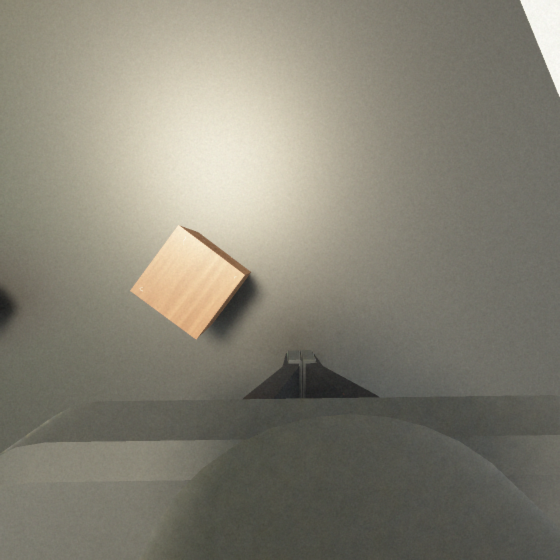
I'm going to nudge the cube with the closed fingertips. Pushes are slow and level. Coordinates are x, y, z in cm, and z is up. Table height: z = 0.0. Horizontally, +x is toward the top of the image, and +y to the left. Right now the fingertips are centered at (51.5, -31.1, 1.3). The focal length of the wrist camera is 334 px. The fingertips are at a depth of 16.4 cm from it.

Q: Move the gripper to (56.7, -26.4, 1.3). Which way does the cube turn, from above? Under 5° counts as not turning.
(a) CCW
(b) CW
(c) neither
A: a

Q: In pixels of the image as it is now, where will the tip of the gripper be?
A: (200, 268)

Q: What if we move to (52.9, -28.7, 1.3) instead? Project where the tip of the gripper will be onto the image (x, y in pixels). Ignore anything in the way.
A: (249, 346)

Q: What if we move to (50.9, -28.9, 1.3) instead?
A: (254, 387)

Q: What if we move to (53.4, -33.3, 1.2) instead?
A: (343, 336)
